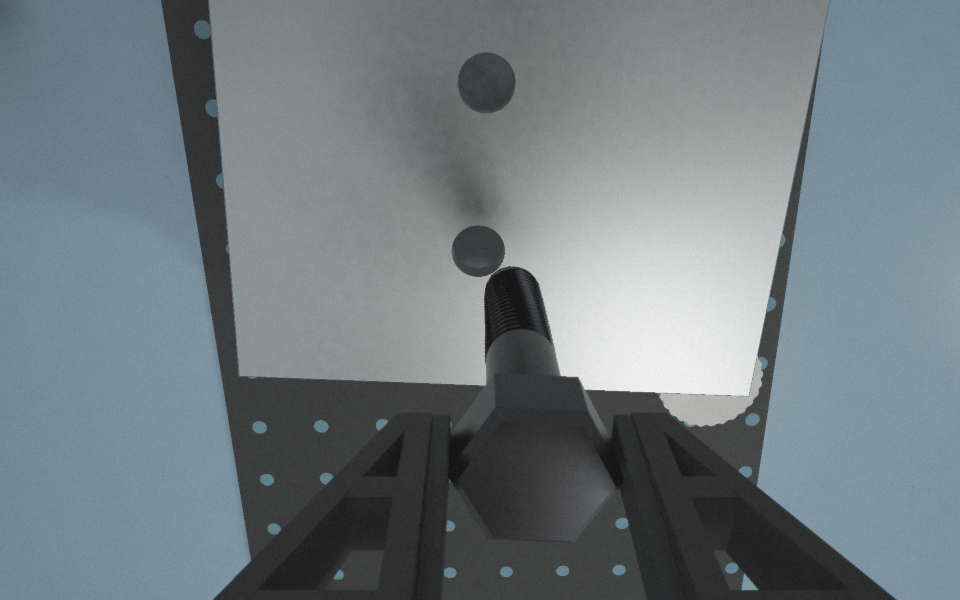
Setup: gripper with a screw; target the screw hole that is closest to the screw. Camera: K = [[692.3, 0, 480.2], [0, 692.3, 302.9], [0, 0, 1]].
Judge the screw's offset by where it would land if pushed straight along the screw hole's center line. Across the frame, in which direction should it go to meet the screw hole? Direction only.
left
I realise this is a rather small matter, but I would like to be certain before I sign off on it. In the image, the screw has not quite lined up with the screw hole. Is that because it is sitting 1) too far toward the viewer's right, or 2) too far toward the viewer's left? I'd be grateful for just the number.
1
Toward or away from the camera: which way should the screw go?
Toward the camera
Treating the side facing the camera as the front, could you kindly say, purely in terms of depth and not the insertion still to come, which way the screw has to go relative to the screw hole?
Toward the front
